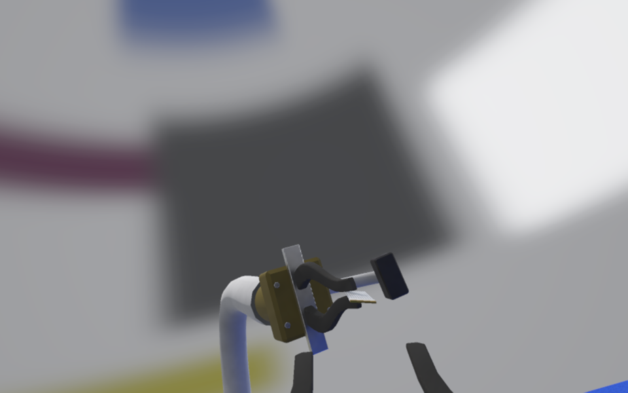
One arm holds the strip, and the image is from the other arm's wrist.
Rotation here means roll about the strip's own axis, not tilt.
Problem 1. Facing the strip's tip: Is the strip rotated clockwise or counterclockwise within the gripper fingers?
clockwise
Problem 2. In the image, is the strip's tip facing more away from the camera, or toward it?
toward
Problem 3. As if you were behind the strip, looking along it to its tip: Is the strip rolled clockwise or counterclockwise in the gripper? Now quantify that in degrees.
counterclockwise, 19°
